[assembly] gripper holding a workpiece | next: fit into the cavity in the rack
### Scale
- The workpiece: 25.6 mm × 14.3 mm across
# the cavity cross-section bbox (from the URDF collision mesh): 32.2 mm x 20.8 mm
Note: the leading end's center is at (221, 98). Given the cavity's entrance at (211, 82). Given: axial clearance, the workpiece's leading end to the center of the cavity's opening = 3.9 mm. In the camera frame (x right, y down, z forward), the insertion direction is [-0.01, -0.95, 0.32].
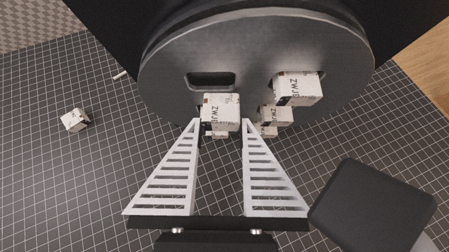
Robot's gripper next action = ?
Swing the workpiece's rear end 9° away from the viewer, pivoting on its leading end. Shift the workpiece 7 mm to the left and 16 mm toward the viewer. Then push it straight in.
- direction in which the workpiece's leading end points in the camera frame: [0.01, -0.89, 0.46]
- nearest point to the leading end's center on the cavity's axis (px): (211, 87)
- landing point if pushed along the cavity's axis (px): (221, 94)
